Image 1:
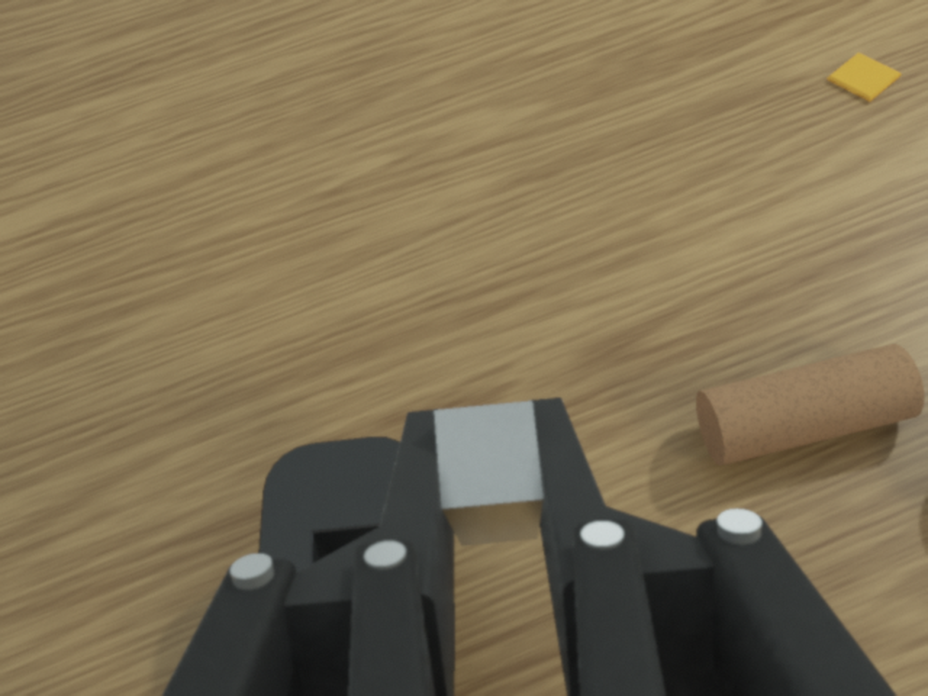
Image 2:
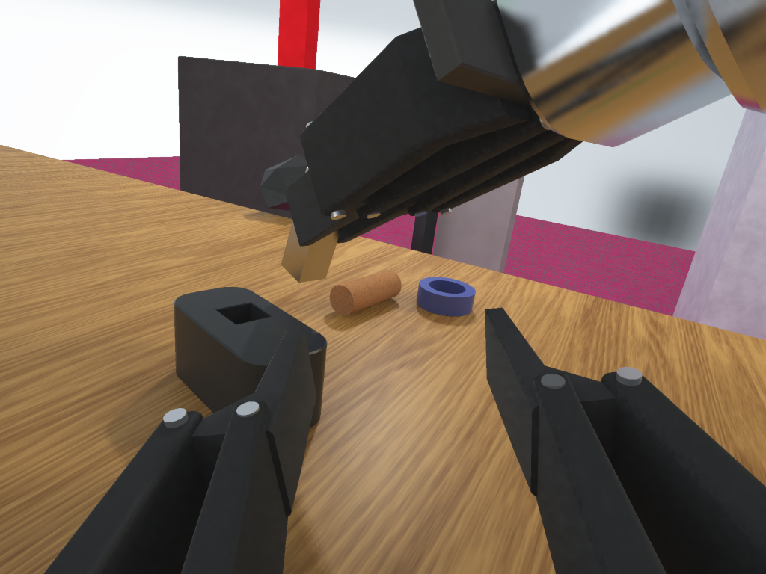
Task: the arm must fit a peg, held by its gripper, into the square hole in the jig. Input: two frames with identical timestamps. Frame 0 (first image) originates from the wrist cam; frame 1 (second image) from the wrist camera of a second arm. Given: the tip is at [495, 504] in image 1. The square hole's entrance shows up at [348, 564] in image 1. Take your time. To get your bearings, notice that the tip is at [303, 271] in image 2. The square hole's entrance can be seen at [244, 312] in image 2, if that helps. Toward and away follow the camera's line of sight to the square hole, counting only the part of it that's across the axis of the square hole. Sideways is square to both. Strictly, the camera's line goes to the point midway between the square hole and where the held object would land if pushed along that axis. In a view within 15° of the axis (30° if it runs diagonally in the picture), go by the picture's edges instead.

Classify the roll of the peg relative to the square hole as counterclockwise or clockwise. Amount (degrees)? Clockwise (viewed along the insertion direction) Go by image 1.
0.0°
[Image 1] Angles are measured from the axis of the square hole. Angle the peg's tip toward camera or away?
toward
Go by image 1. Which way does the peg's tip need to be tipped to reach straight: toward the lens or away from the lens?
Toward the lens, by 14.6°.
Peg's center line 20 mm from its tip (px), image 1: [492, 485]
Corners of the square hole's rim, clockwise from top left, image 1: [312, 532], [385, 524], [386, 598], [309, 605]
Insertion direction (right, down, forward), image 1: [0.12, 0.55, 0.83]
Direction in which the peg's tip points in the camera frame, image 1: [0.06, 0.33, 0.94]
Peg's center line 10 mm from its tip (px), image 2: [309, 251]
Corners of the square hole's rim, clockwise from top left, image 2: [216, 309], [251, 302], [271, 315], [236, 324]
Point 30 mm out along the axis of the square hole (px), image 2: [246, 238]
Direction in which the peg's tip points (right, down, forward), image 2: [-0.32, 0.83, 0.46]
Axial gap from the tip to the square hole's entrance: 10.8 mm
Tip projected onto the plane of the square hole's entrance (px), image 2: [301, 295]
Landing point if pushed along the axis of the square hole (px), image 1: [500, 526]
